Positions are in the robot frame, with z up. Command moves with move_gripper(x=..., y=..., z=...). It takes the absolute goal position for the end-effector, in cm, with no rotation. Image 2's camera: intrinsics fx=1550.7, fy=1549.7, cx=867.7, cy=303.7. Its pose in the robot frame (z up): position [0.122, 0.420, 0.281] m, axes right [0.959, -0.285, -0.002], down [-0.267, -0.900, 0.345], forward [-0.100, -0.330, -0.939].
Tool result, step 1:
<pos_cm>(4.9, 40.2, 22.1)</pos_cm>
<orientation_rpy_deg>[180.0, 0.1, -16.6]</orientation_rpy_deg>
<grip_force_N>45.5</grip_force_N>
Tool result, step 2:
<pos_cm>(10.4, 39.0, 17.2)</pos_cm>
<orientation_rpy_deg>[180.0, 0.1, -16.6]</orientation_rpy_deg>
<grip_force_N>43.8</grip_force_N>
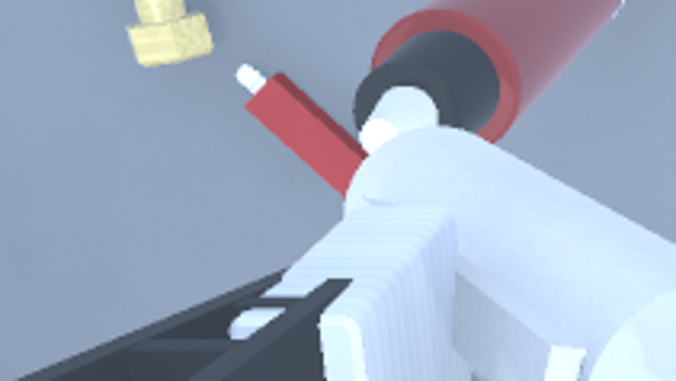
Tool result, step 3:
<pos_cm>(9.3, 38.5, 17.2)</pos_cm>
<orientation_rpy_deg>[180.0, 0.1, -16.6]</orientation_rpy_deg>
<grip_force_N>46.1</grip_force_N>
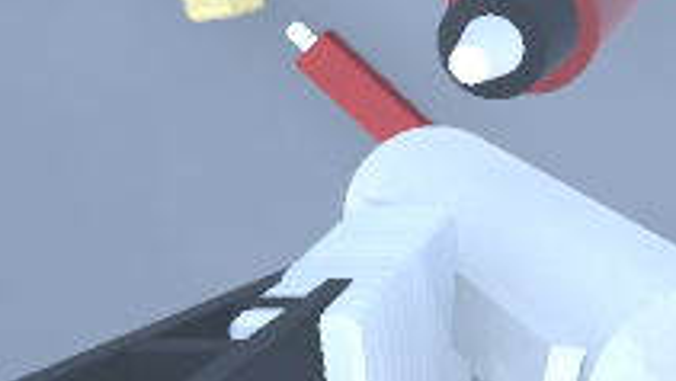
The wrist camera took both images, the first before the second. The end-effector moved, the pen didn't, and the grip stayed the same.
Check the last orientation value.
[180.0, 0.1, -16.6]
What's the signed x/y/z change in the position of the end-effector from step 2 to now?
(-1.1, -0.5, 0.0)
